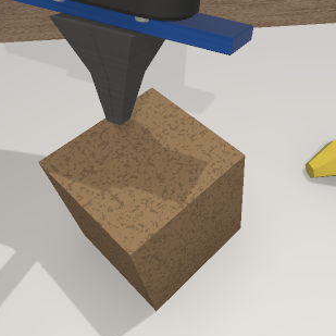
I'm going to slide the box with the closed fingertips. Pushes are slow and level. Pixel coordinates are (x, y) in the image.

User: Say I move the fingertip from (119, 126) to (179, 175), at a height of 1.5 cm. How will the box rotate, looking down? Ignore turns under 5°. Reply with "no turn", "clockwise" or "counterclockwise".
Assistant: clockwise
